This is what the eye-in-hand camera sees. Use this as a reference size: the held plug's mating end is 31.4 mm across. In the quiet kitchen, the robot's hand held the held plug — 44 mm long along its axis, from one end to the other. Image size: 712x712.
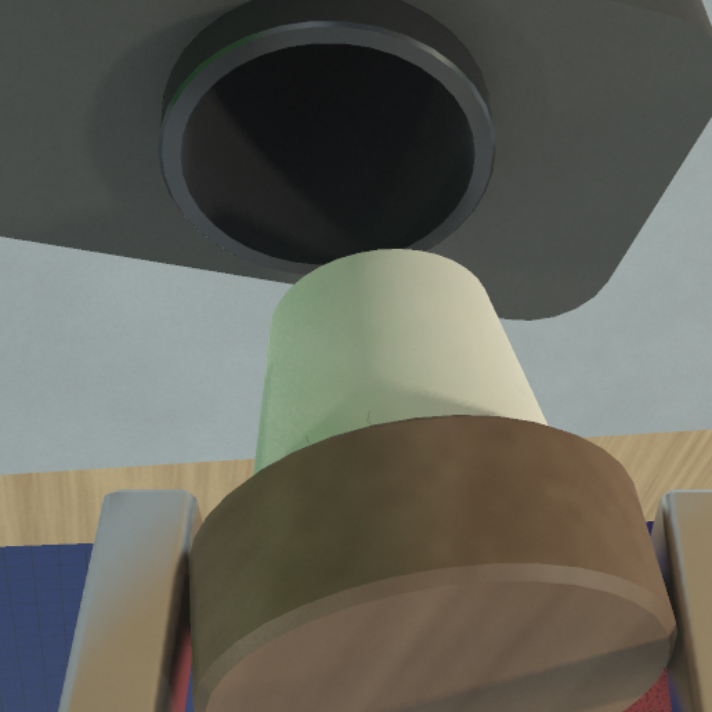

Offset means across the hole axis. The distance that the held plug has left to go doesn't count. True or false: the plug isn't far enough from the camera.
False

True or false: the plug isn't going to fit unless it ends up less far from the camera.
True

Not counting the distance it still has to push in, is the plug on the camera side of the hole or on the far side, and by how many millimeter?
On the far side, 14 mm.

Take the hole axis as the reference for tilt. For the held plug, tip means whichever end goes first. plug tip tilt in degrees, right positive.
-4

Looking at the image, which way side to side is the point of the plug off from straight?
Left

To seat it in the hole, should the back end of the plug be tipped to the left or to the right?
left

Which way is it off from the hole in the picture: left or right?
Right

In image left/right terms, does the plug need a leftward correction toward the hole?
Yes
